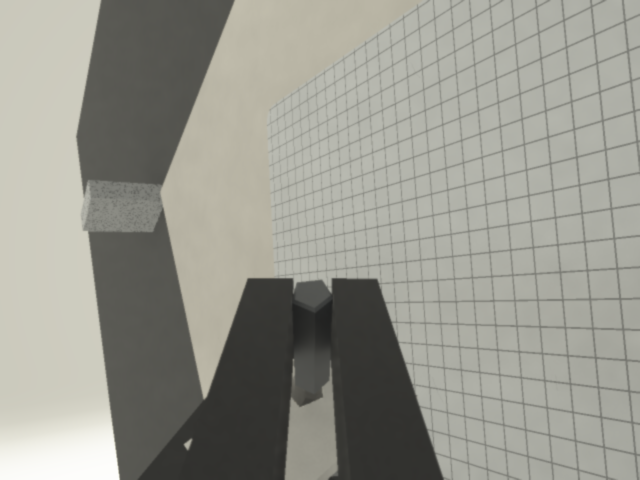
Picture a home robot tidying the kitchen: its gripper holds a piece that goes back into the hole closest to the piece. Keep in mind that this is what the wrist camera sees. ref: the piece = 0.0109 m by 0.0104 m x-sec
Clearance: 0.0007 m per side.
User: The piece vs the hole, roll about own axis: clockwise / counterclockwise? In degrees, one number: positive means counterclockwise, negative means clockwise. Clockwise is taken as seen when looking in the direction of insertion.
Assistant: 23

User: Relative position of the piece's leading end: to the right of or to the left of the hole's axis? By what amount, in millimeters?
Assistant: Right, 2.5 mm

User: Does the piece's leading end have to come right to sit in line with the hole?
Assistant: No

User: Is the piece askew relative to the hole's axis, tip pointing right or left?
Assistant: Left

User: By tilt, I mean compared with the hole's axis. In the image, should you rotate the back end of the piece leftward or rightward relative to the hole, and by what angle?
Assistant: Leftward, 7°

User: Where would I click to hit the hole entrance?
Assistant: (305, 387)

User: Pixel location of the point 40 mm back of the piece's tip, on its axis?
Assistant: (311, 301)

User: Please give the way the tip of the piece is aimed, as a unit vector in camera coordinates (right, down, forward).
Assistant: [-0.02, 0.68, 0.73]

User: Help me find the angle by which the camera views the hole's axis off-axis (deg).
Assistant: 27 deg

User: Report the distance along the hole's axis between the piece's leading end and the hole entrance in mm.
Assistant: 4.7 mm

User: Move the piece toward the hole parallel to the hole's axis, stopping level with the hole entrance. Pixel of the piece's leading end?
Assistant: (313, 385)

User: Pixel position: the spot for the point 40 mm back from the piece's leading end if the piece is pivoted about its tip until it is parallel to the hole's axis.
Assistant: (294, 305)
